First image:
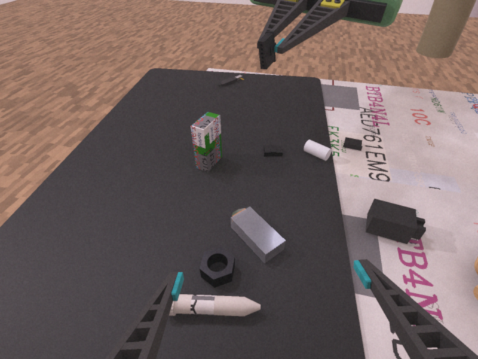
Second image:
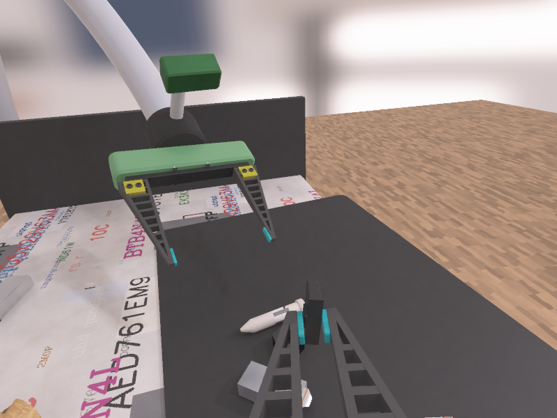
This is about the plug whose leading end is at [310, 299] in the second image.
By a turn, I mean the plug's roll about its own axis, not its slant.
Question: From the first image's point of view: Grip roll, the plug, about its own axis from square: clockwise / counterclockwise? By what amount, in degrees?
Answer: counterclockwise, 8°

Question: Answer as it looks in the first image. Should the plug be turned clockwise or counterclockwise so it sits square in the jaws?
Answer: clockwise
